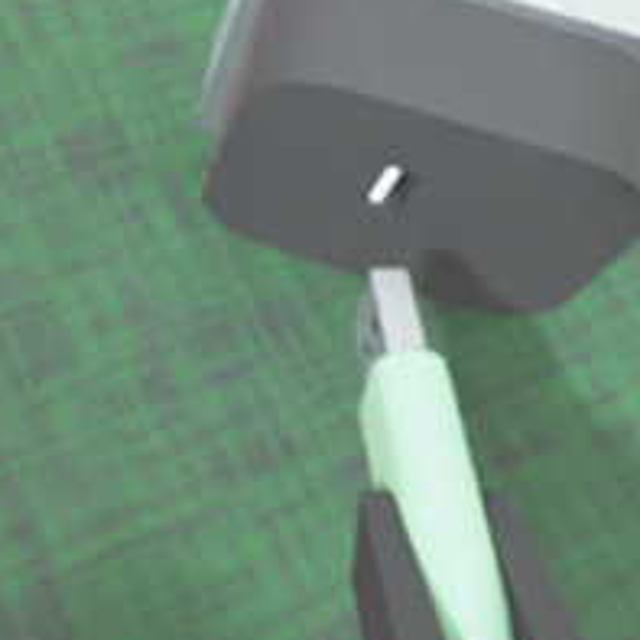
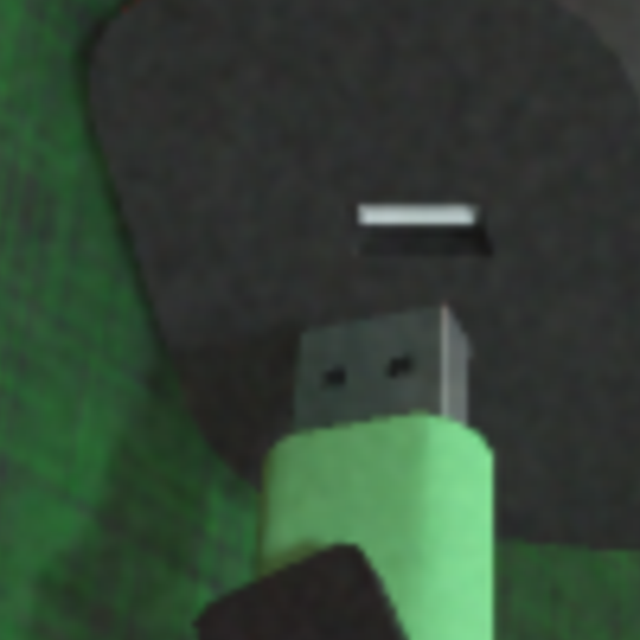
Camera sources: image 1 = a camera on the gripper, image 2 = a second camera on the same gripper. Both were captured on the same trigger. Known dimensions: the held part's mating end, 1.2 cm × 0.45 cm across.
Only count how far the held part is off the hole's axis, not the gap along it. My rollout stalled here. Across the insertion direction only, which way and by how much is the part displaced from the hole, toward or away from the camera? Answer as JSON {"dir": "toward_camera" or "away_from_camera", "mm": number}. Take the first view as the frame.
{"dir": "toward_camera", "mm": 3.0}

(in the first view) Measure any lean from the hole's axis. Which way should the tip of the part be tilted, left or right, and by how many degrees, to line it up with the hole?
Right, 18 degrees

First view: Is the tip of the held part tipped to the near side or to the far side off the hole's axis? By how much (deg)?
far side, 9°

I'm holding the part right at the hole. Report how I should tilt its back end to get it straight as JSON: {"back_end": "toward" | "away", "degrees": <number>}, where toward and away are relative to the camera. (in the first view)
{"back_end": "away", "degrees": 9}

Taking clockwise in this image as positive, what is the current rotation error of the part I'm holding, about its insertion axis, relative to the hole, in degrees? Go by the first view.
-6°

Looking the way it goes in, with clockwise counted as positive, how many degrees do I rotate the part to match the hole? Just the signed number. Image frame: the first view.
+6

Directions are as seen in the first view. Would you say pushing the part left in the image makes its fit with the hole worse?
No

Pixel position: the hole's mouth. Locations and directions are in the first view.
[390, 192]

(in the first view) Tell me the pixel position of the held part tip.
[380, 296]

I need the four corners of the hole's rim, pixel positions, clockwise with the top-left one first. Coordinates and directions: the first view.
[385, 166], [422, 177], [394, 216], [359, 205]

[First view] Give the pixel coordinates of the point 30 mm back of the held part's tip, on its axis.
[434, 537]

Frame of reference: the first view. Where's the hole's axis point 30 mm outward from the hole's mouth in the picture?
[354, 409]

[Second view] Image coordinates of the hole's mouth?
[414, 230]

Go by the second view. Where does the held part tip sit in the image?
[383, 336]

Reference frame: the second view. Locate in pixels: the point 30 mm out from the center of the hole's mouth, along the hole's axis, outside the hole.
[278, 430]

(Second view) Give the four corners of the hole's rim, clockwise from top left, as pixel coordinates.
[337, 204], [478, 204], [494, 257], [353, 256]

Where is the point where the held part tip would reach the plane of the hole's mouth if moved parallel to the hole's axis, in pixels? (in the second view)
[451, 232]

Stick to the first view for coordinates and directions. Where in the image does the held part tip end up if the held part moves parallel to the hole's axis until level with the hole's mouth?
[398, 182]

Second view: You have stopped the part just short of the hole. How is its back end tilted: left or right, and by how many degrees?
Right, 20°

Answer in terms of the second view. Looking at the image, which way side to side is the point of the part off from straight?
Left

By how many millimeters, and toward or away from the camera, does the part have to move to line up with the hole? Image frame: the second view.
2.0 mm away from the camera.

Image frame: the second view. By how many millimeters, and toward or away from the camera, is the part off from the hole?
2.0 mm toward the camera.
